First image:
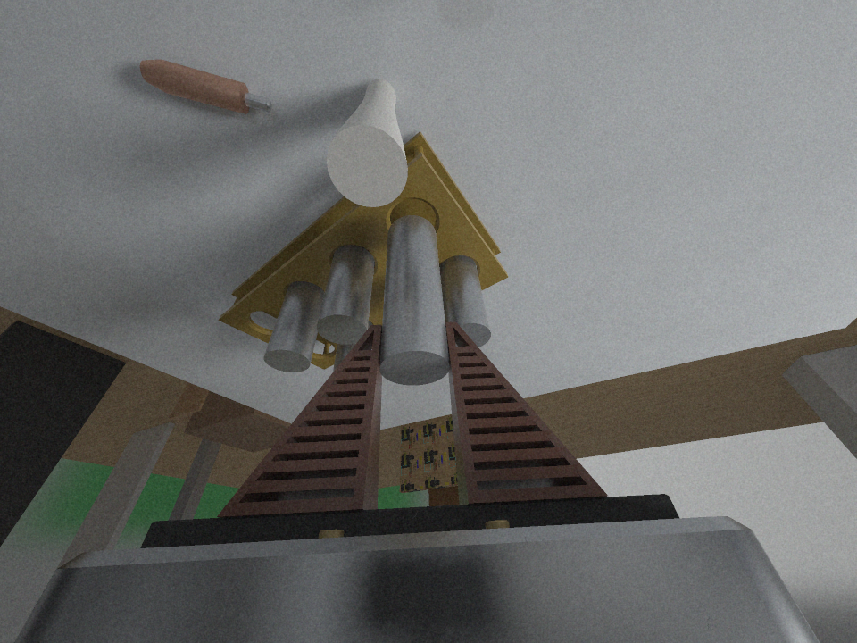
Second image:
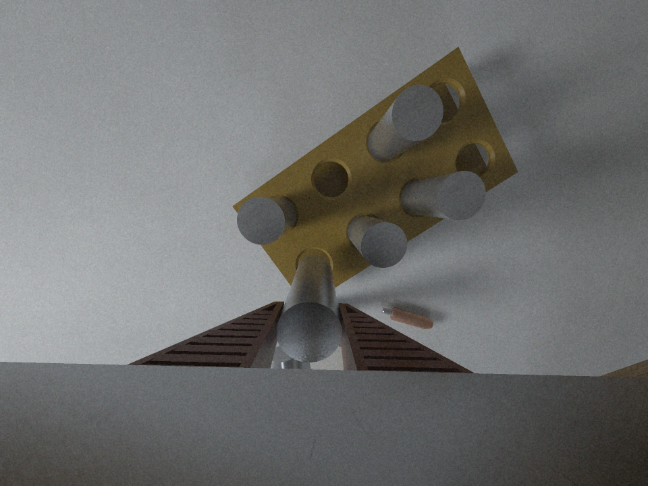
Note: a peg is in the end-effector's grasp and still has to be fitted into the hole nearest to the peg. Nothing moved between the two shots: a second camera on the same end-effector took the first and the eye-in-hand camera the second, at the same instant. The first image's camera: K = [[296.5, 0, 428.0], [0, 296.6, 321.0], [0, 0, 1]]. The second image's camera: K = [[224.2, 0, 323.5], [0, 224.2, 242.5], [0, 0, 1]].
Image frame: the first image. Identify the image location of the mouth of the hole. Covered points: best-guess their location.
x=413, y=222

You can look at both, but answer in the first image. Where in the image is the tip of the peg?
x=412, y=236

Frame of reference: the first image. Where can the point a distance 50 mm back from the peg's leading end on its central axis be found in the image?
x=413, y=309

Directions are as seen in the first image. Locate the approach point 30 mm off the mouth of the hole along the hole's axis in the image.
x=413, y=257

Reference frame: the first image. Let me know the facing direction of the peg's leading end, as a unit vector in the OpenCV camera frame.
[-0.05, -0.79, 0.62]

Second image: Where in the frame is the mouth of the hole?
x=314, y=265

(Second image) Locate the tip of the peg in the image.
x=314, y=271

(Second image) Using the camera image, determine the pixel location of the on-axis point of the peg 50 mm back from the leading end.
x=312, y=300

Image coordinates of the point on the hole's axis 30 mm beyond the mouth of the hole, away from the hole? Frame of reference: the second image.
x=312, y=278

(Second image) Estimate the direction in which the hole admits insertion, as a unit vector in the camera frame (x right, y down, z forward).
[-0.02, -0.18, 0.98]

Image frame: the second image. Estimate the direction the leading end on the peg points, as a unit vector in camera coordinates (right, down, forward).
[-0.02, -0.17, 0.98]

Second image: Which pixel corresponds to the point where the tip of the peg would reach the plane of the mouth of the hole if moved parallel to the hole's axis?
x=315, y=266

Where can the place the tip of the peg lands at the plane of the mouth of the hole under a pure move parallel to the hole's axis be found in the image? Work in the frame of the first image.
x=411, y=221

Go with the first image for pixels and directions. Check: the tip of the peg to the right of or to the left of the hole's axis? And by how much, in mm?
left, 1 mm

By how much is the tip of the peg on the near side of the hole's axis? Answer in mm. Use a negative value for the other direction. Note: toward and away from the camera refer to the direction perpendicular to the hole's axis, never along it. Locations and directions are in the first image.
+1

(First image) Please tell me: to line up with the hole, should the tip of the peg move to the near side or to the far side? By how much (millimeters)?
far side, 1 mm
